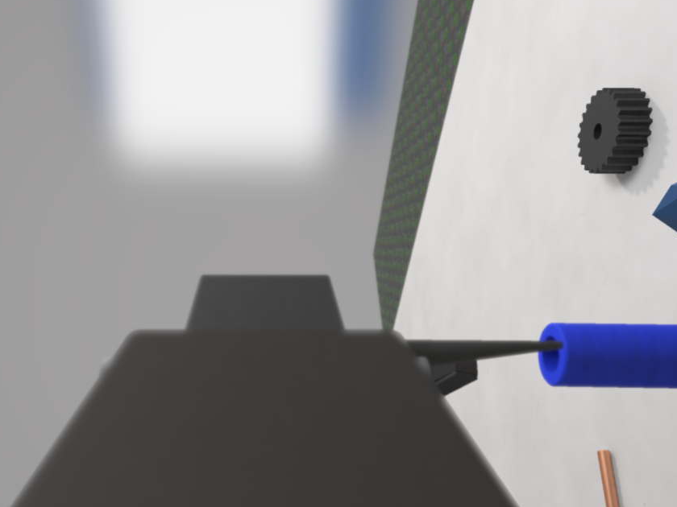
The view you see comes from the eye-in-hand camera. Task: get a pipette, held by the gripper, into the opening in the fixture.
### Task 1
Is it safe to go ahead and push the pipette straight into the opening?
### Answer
Not yet. Tilt the pipette's rear end 5° toward the top of the picture and 4° toward the viewer, pivoting on its tip. Shift the pipette 1.8 mm toward the bottom of the picture and 13.4 mm away from the viewer. Then push it straight in.
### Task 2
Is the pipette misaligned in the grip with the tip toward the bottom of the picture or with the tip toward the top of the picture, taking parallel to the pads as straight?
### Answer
Up
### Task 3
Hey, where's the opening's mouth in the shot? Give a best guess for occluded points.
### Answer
(550, 354)
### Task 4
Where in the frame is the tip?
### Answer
(561, 344)
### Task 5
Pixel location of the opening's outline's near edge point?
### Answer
(559, 354)
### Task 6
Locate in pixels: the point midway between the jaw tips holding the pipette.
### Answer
(264, 353)
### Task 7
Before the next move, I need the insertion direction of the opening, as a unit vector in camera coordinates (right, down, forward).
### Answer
[1.00, 0.01, -0.03]
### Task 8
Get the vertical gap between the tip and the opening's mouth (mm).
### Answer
3.9 mm
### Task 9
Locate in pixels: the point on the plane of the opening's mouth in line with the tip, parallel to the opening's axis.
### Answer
(584, 345)
